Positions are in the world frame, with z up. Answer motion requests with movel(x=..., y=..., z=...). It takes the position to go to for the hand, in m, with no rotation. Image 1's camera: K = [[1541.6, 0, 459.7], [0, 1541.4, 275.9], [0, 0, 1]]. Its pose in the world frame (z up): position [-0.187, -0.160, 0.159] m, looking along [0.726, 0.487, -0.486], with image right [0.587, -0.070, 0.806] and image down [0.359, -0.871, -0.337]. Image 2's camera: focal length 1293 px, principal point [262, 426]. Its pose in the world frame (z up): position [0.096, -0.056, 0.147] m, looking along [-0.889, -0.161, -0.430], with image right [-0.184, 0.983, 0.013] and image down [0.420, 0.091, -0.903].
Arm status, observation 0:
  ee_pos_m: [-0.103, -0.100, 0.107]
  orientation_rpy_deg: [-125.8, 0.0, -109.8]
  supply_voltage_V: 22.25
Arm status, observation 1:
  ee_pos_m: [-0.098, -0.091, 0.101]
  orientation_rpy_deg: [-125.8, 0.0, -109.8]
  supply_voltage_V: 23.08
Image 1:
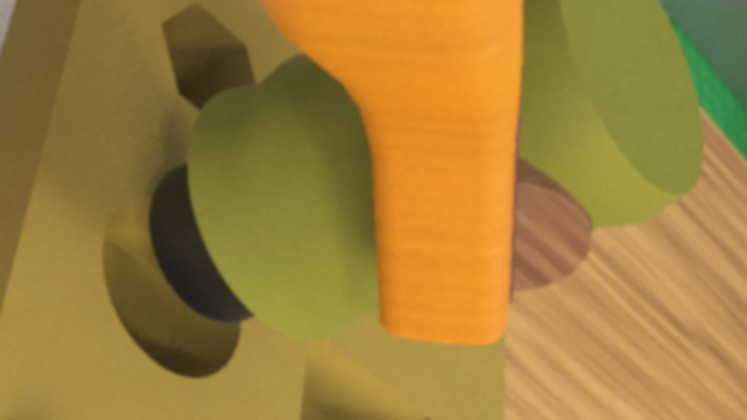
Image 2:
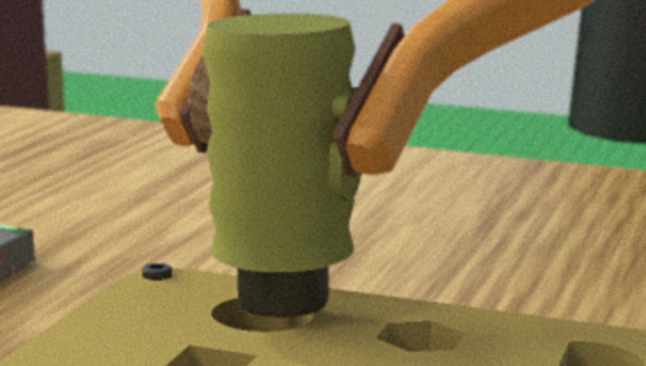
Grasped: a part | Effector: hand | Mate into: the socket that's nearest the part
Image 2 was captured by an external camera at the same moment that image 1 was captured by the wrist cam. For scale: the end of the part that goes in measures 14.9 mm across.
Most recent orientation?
[-125.8, 0.0, -109.8]
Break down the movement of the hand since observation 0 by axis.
[0.005, 0.009, -0.006]
